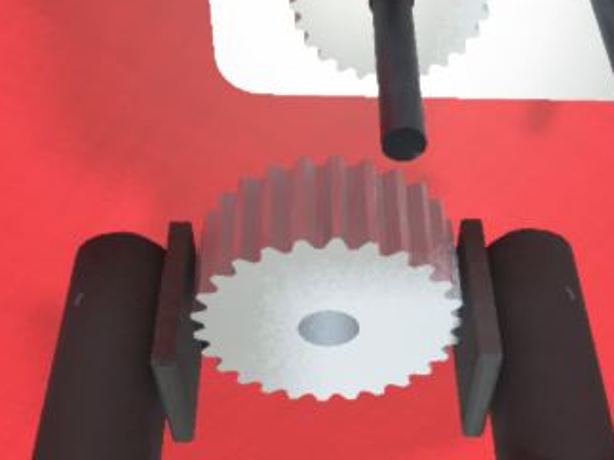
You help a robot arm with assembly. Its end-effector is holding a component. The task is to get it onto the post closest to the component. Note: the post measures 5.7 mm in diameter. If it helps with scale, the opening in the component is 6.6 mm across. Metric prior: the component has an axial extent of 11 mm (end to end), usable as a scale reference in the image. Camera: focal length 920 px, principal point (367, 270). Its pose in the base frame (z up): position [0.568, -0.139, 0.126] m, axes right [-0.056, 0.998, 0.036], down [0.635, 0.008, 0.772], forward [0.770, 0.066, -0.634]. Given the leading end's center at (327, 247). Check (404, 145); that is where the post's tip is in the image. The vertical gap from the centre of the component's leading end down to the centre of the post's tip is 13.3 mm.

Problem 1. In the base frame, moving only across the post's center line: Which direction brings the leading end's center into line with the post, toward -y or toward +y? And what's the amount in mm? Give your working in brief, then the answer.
Move to the right ≈ 9.6 mm, along [-0.09, 1.00, 0.00]
Move further from the camera ≈ -2.9 mm, along [1.00, 0.09, 0.00]
y: 9.6 × 1.0 + -2.9 × 0.09 = 9.3 mm
So: +y, 9.3 mm
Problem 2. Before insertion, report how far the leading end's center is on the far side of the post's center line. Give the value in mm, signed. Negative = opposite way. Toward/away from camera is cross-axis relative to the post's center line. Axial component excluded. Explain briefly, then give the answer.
Leading end at (327, 247), post at (404, 145)
Gap along the axis ≈ 13.3 mm
Pushed straight on, it lands at (327, 166)
Its miss has a component of 17.4 px further from the camera
Scale that way ≈ 5.97 px/mm
Offset = 17.4 / 5.97 = 2.9 mm
So: 2.9
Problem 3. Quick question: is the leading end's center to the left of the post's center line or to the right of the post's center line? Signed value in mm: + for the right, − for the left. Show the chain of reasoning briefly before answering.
Leading end at (327, 247), post at (404, 145)
Gap along the axis ≈ 13.3 mm
Pushed straight on, it lands at (327, 166)
Its miss has a component of 78.1 px to the left
Scale that way ≈ 8.17 px/mm
Offset = 78.1 / 8.17 = 9.6 mm
So: -9.6
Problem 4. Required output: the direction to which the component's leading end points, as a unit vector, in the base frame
[0.00, 0.00, -1.00]
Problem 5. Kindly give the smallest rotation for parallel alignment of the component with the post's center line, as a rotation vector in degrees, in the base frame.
[0, 0, 0]
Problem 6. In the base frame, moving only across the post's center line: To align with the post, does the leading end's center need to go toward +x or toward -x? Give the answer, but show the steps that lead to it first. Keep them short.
Move to the right ≈ 9.6 mm, along [-0.09, 1.00, 0.00]
Move further from the camera ≈ -2.9 mm, along [1.00, 0.09, 0.00]
x: 9.6 × -0.09 + -2.9 × 1.0 = -3.8 mm
So: -x
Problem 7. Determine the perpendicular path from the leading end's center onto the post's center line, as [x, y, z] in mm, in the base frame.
[-3.8, 9.3, 0.0]
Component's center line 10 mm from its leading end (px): (328, 317)
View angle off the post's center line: 43 degrees
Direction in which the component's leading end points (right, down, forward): [-0.04, -0.77, 0.63]
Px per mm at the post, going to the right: 8.3
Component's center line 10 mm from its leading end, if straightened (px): (328, 317)
